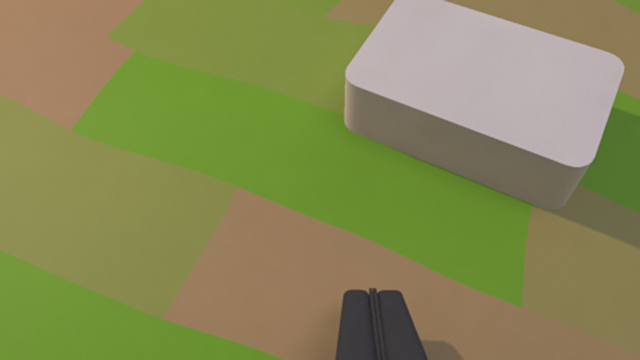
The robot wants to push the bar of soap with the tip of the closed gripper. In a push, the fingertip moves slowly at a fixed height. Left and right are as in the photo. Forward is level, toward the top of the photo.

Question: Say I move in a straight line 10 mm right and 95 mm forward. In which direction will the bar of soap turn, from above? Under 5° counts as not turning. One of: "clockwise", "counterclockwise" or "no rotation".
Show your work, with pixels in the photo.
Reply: The push goes from (372, 301) to (385, 49).
In the photo, it goes mostly up.
The center of mass is at (476, 93).
The push's line passes left of the center of mass.
Pushing up, left of the center of mass, turns it clockwise.
Answer: clockwise
